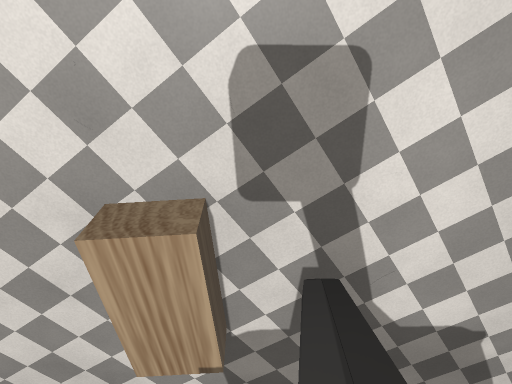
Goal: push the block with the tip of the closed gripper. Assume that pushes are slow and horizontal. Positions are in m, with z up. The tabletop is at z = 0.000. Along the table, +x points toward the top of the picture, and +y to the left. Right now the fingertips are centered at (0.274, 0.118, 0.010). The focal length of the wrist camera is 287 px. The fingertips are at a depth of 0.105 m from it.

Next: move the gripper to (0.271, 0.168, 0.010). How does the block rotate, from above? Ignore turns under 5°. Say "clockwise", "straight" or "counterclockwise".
straight

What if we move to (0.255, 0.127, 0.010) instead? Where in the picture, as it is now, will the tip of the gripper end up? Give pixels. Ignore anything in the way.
(293, 319)
